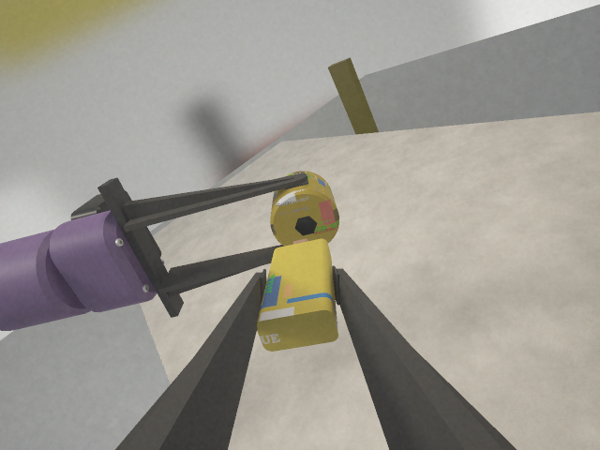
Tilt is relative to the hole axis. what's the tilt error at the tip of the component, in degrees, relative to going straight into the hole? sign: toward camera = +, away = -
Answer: -2.5°

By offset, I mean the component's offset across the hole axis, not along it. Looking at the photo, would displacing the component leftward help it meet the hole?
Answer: No

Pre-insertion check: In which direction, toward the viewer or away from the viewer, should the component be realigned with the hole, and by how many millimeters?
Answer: Away from the viewer, 1.5 mm

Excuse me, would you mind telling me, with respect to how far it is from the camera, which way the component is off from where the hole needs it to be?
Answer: Too near the camera

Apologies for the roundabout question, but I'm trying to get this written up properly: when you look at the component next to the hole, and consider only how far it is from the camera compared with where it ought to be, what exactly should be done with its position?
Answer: Move it farther from the camera

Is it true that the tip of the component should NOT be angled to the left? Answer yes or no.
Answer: no

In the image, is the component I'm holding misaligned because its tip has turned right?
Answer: Yes
